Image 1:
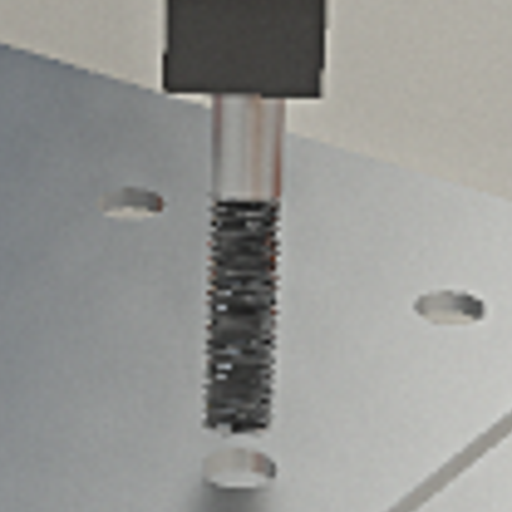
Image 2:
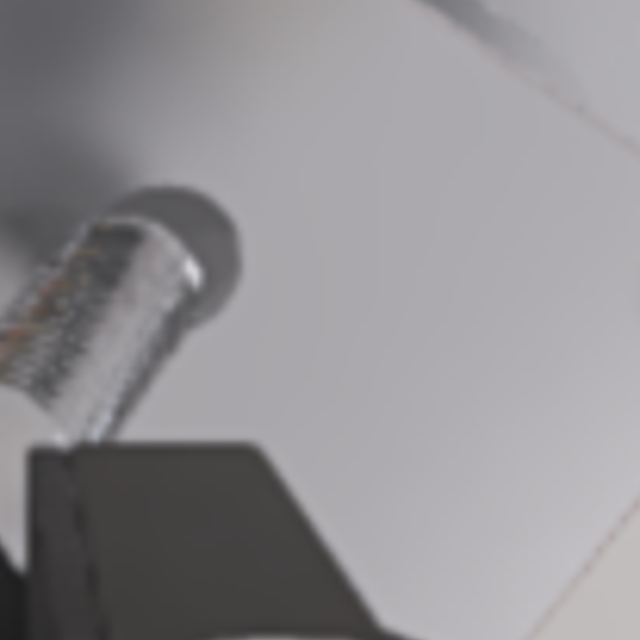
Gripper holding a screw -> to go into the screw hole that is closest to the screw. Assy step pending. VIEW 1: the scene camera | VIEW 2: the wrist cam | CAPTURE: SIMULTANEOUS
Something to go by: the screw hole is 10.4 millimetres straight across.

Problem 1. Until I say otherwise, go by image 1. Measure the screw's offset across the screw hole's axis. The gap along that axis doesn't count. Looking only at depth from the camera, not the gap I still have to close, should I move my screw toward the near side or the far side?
Toward the near side.
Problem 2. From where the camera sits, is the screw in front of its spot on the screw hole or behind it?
behind
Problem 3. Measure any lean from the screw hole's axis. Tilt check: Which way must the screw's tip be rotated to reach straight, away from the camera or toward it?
The tip must be rotated 19° away from the camera.
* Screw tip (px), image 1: [237, 429]
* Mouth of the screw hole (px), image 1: [238, 468]
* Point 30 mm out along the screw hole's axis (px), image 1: [246, 270]
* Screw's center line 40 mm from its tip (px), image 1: [247, 133]
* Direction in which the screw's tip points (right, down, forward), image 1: [-0.03, 0.98, 0.20]
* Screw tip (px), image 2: [126, 288]
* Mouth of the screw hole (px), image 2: [163, 261]
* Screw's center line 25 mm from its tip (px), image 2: [17, 424]
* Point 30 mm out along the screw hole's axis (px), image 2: [222, 430]
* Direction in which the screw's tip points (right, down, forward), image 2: [0.33, -0.38, 0.86]
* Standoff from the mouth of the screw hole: 0.0044 m
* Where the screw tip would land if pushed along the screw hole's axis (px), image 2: [119, 267]
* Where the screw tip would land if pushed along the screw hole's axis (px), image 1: [236, 457]
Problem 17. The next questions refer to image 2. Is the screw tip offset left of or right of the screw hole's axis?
Left
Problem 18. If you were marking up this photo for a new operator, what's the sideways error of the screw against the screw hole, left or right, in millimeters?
Left, 2.8 mm
